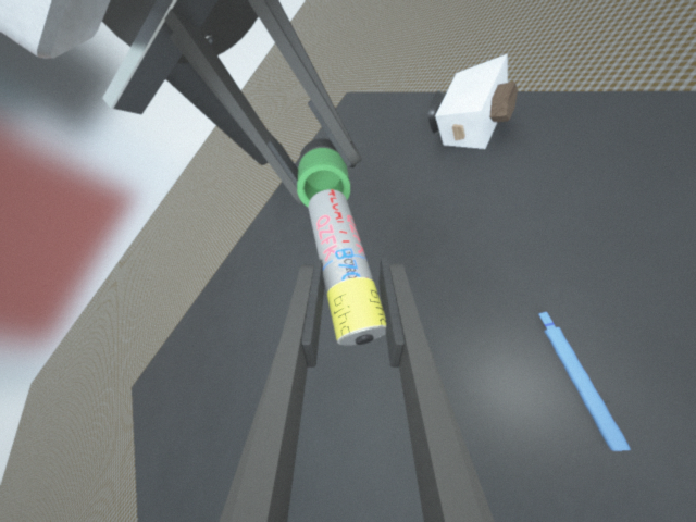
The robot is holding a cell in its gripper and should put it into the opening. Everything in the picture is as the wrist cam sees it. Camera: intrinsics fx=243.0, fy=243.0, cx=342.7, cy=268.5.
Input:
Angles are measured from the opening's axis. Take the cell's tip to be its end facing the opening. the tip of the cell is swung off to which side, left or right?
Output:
left
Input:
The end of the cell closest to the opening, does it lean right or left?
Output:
It leans left.
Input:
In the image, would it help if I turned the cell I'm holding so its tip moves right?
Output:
Yes
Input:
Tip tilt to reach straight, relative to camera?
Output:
8° away from the camera.
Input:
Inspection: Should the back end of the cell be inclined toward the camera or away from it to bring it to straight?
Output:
The back end should be inclined 8° toward the camera.
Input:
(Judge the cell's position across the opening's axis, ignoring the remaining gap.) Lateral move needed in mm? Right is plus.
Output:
-1.1 mm
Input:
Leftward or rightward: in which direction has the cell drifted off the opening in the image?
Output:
Rightward
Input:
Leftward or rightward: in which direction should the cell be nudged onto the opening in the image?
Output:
Leftward
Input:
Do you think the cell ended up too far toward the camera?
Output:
Yes
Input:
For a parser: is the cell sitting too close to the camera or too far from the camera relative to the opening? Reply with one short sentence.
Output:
It is too close to the camera.
